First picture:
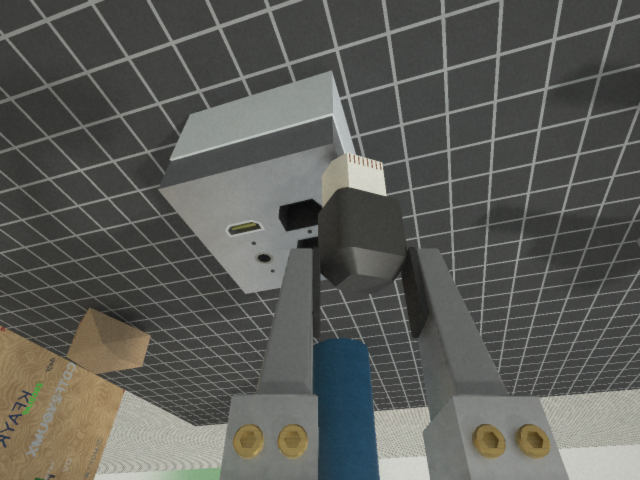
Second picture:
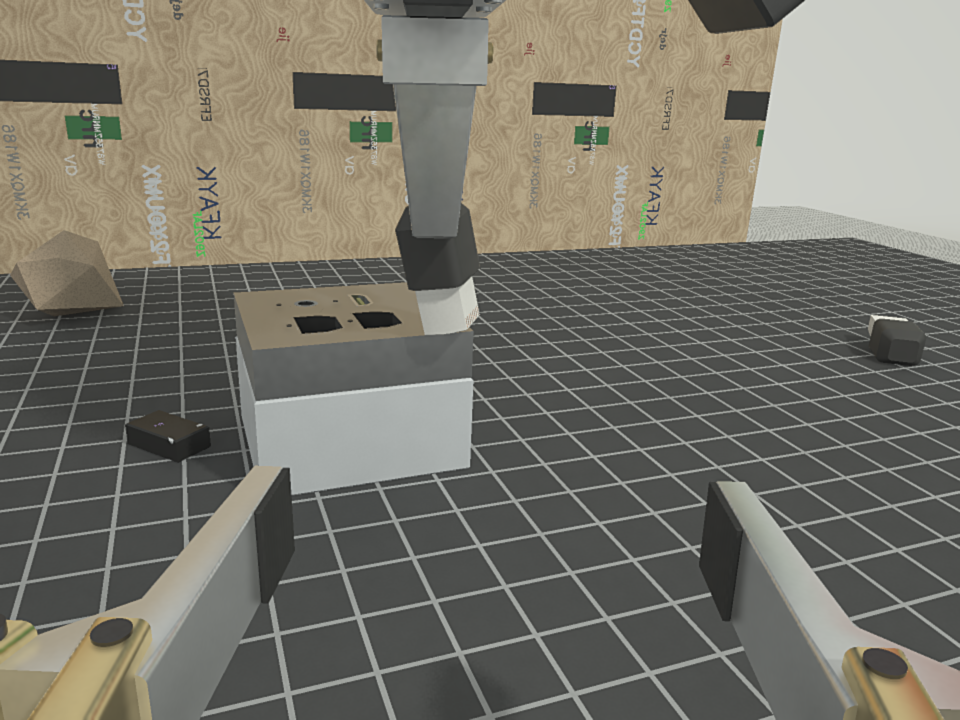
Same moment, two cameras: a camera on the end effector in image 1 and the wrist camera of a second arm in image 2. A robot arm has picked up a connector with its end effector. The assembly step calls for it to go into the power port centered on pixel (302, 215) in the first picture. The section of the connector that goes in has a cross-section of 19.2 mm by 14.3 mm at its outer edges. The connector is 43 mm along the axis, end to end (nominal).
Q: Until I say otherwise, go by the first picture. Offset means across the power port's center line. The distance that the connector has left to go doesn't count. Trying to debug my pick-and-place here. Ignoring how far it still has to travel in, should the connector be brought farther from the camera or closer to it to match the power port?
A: Farther
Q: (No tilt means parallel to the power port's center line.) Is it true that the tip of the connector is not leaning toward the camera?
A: No
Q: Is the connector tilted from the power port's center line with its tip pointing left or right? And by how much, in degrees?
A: Left, 1°
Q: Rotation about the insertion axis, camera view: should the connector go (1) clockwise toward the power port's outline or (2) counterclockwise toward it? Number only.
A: 2
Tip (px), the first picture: (354,169)
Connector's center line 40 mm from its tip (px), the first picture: (363,275)
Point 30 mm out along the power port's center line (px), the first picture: (298,273)
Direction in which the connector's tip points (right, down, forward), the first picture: [-0.02, -0.88, 0.48]
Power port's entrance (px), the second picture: (377,319)
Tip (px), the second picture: (454,323)
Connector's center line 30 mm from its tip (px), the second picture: (436,239)
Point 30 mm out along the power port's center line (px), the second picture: (377,238)
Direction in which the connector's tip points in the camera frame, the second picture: [0.18, 0.91, 0.38]
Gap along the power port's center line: 5.1 mm
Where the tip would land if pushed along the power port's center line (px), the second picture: (453,337)
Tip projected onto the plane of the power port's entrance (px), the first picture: (354,161)
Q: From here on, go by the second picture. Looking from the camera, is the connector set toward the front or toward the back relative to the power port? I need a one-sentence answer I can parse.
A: It is set toward the front.
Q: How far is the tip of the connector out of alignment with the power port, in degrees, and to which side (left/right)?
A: 13 degrees, right
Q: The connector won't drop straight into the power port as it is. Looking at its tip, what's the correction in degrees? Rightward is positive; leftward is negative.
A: -13°
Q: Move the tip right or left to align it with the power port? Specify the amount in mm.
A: Left, 27.2 mm
